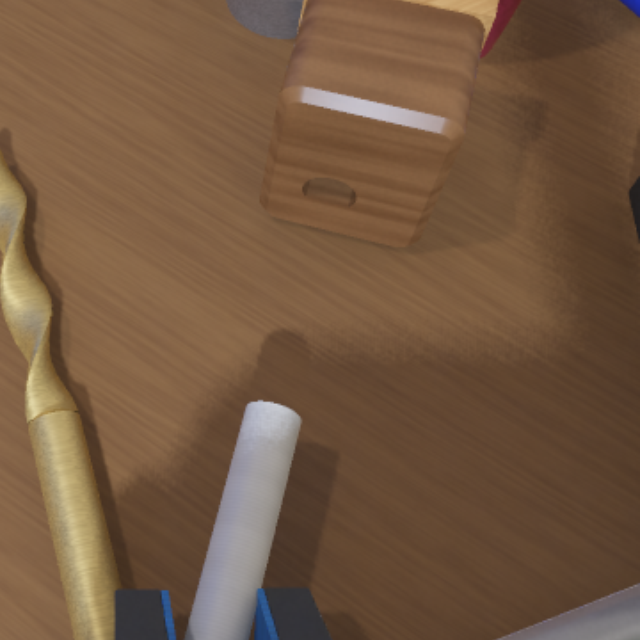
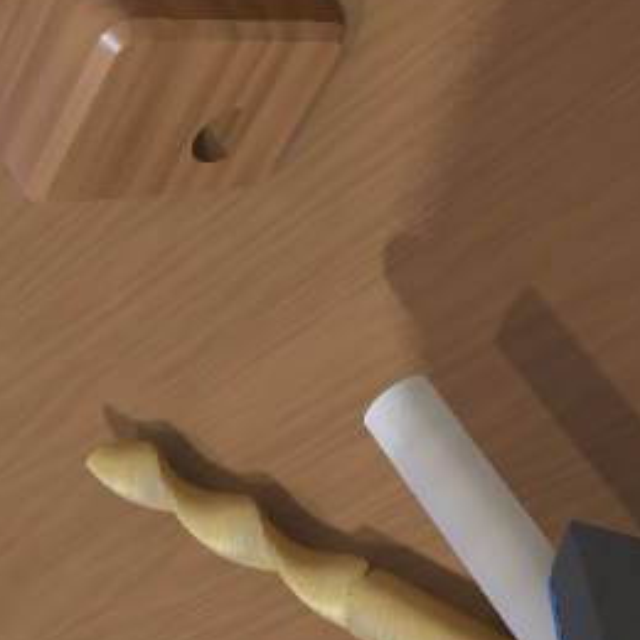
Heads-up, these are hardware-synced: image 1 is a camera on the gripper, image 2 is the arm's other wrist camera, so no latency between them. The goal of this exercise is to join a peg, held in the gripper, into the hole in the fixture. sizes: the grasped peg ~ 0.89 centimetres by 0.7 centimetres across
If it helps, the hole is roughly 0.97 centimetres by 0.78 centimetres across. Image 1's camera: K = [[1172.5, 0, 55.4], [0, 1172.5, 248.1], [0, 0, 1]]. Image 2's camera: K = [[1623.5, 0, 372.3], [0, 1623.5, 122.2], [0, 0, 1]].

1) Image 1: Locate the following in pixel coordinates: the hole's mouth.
(329, 193)
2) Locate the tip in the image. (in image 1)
(273, 414)
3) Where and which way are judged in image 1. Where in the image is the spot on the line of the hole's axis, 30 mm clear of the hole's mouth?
(292, 338)
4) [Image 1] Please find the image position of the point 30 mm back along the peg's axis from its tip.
(227, 596)
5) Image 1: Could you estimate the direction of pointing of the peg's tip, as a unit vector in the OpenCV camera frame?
[0.31, -0.83, 0.46]
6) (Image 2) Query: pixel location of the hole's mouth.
(224, 135)
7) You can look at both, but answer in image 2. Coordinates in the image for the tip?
(396, 401)
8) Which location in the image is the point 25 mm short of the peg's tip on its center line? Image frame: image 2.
(523, 576)
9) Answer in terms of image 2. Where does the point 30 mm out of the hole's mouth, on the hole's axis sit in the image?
(345, 301)
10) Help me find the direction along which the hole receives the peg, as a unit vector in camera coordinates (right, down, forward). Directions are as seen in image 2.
[-0.54, -0.67, 0.51]
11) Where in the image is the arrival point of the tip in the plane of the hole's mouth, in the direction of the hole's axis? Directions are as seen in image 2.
(203, 136)
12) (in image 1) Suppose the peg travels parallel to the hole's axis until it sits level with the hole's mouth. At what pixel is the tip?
(332, 183)
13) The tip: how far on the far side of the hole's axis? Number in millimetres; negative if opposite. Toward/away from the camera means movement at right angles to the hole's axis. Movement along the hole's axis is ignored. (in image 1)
-4
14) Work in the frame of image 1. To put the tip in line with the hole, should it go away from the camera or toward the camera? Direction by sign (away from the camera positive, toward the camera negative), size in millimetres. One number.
4
